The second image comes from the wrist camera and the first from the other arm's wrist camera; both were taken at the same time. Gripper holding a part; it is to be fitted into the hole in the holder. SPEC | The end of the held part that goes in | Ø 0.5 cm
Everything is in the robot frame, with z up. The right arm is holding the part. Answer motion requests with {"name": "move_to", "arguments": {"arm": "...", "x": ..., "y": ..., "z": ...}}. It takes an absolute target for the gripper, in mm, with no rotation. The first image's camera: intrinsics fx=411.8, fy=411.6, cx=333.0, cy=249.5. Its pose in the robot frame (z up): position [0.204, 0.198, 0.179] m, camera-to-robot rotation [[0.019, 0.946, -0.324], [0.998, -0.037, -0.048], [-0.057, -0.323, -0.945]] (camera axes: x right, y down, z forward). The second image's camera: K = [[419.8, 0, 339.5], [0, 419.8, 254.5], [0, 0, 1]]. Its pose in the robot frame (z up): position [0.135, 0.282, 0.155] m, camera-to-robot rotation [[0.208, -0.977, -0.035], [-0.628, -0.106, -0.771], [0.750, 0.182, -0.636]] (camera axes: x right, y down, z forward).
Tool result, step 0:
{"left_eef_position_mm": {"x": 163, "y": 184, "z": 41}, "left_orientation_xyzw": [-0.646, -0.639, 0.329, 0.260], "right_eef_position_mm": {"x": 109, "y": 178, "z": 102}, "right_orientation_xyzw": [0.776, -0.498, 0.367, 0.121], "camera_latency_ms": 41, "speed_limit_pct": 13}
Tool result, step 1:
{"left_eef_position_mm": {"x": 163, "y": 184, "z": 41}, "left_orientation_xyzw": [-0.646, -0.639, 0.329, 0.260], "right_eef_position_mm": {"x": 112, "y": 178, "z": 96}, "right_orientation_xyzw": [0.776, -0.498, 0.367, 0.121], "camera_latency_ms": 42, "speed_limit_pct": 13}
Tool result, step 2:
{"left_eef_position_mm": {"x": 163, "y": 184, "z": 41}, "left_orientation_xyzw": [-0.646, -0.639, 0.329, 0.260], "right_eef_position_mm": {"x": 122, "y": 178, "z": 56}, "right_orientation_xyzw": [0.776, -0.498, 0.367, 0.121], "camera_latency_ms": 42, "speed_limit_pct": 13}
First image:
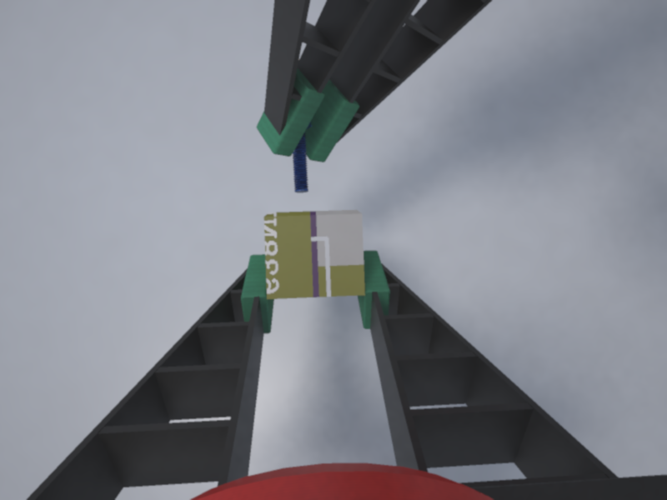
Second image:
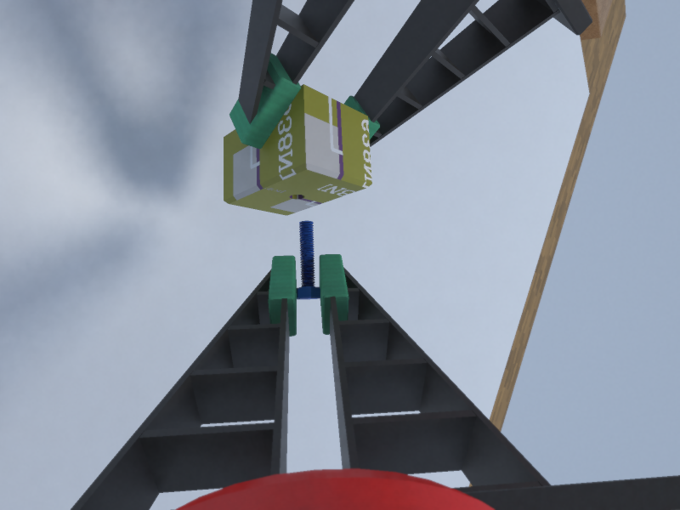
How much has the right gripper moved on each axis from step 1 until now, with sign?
{"x": 10, "y": 0, "z": -40}
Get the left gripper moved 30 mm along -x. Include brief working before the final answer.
Now at {"x": 163, "y": 184, "z": 41}
Move by {"x": -30, "y": 0, "z": 0}
x: 163 - 30 = 133
y: 184 + 0 = 184
z: 41 + 0 = 41
So: {"name": "move_to", "arguments": {"arm": "left", "x": 133, "y": 184, "z": 41}}
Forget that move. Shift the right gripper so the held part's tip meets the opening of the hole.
{"name": "move_to", "arguments": {"arm": "right", "x": 130, "y": 181, "z": 52}}
